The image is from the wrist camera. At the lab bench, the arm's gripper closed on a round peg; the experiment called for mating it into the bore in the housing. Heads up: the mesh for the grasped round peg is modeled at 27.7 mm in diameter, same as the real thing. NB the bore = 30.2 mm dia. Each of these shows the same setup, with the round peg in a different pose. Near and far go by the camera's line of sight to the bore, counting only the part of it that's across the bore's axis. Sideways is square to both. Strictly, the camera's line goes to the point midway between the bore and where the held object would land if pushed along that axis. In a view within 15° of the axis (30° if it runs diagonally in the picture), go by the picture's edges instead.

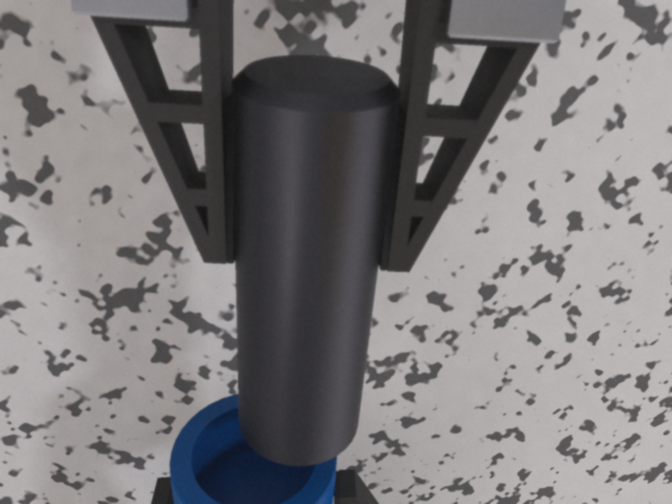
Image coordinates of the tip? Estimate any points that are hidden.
[298, 422]

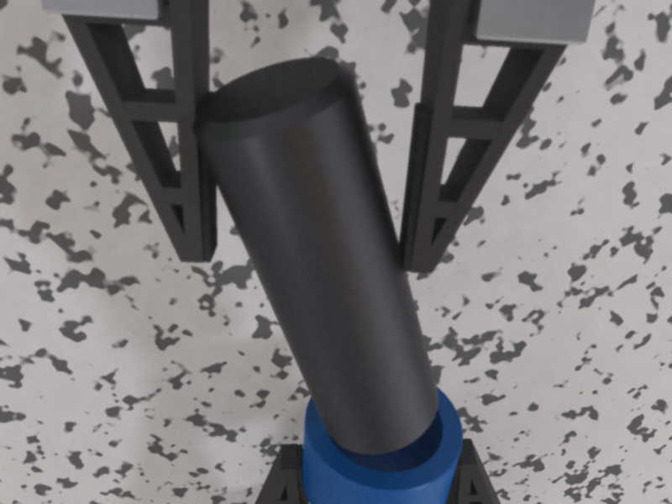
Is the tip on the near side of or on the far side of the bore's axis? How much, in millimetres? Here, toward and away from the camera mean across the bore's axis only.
near side, 5.9 mm
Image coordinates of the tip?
[381, 408]

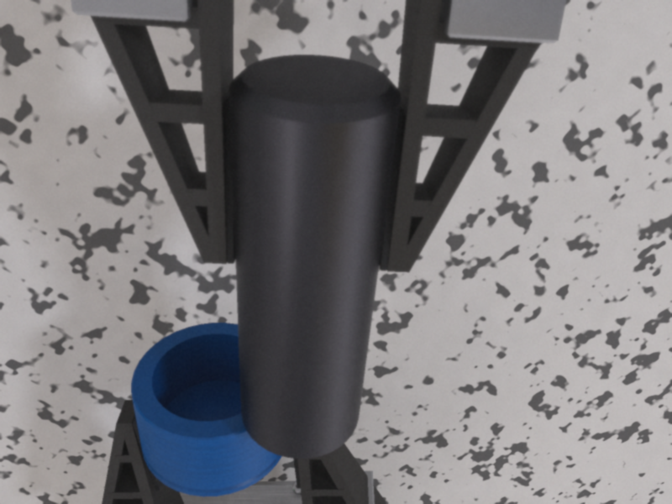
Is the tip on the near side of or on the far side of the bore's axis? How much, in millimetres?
near side, 16.2 mm
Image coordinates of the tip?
[300, 413]

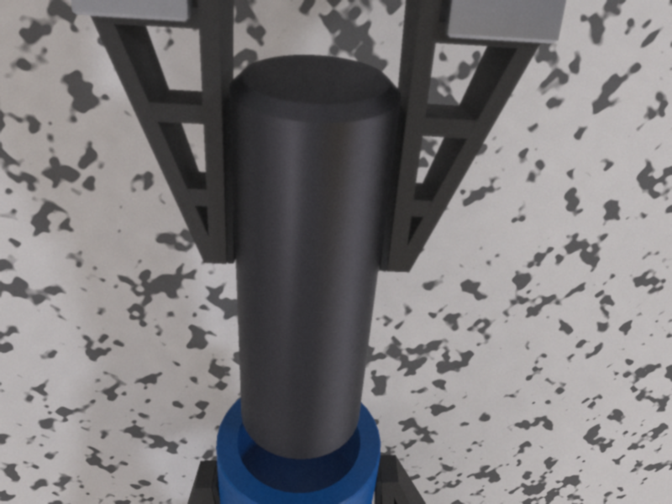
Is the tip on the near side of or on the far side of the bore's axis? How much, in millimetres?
0.0 mm
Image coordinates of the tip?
[300, 414]

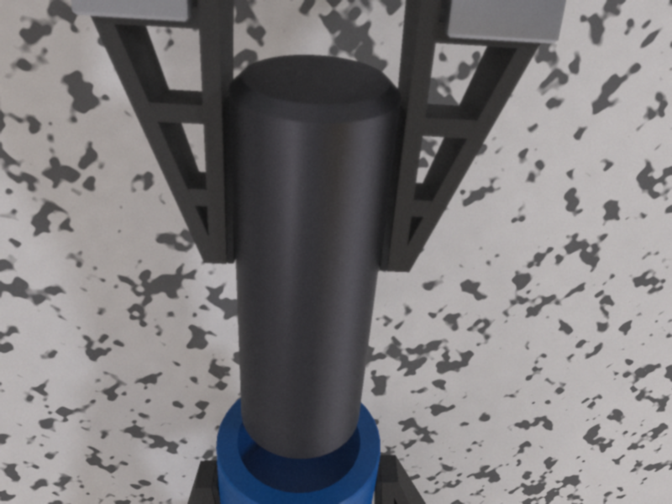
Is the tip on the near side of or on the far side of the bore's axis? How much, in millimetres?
0.0 mm
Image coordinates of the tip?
[300, 413]

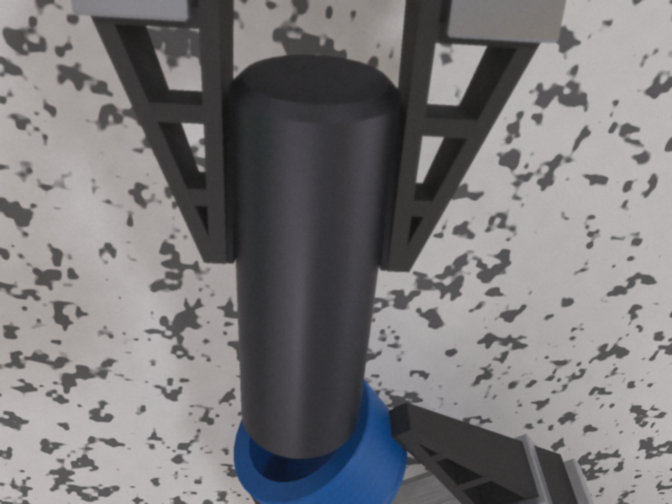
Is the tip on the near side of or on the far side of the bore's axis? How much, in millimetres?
near side, 6.9 mm
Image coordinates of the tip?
[300, 413]

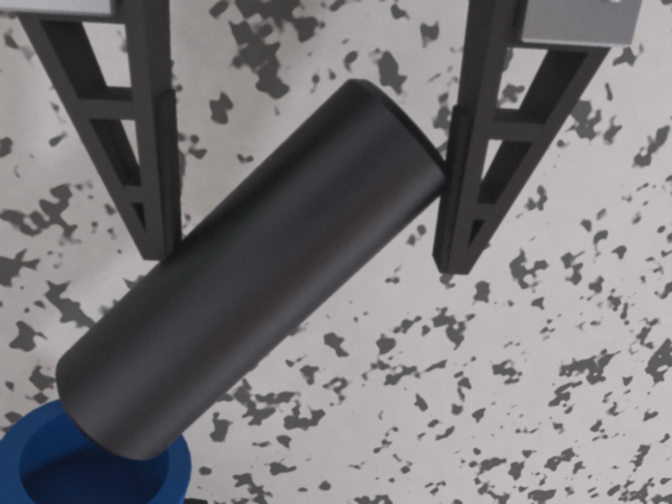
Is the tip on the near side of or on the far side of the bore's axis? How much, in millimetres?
near side, 0.7 mm
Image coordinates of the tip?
[107, 408]

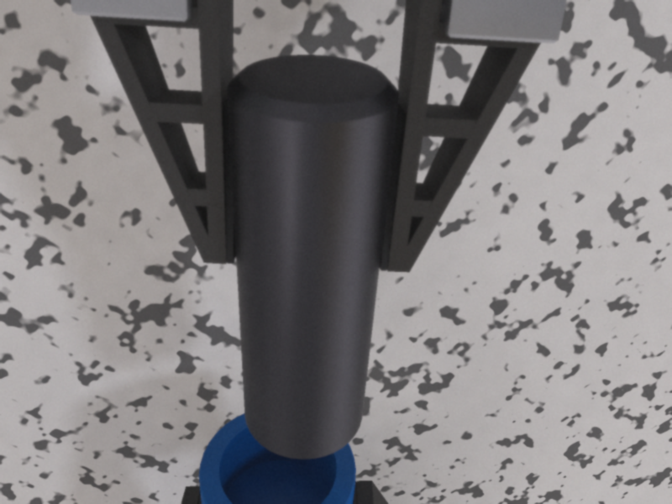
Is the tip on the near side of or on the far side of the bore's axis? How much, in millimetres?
near side, 0.8 mm
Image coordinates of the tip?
[303, 414]
